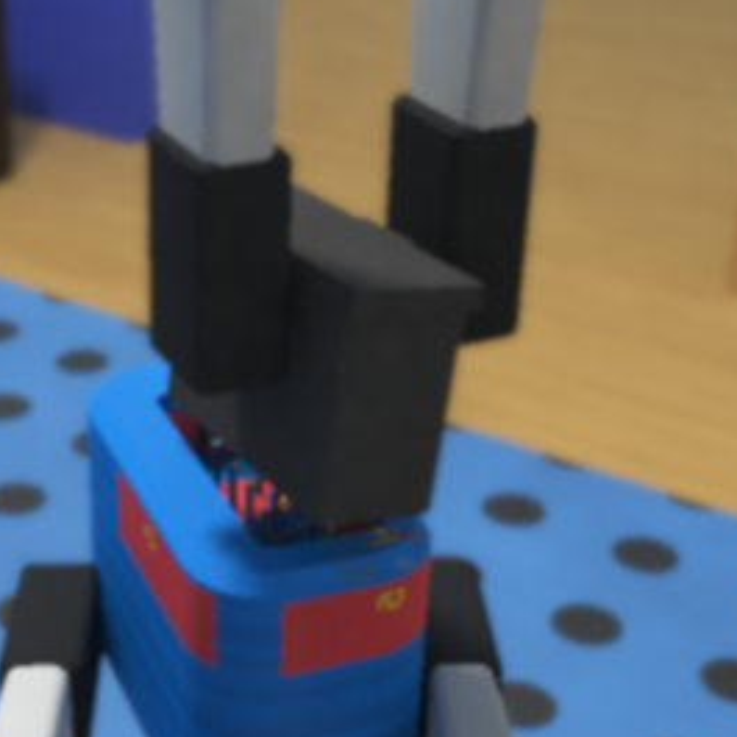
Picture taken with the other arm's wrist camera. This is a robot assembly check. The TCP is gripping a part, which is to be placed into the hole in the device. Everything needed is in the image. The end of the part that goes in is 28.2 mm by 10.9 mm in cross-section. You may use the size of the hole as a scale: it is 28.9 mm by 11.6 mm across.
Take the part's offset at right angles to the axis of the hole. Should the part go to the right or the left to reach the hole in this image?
The left

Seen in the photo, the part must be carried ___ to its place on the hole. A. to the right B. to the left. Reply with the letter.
B

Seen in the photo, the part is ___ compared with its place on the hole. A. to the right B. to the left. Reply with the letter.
A

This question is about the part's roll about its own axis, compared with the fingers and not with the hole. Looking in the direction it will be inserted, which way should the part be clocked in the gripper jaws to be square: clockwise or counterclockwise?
Clockwise

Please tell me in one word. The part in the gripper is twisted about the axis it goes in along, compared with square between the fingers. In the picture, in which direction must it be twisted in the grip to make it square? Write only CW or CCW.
CW

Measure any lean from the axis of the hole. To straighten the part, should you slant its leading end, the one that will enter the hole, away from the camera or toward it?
away

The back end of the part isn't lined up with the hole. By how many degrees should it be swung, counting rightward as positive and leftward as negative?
-6°

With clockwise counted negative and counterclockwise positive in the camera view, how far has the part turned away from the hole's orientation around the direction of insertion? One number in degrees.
+6°

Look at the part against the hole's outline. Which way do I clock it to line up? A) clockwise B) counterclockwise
A

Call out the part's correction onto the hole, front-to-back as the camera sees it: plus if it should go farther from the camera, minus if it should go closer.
+6 mm

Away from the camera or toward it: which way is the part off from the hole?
toward
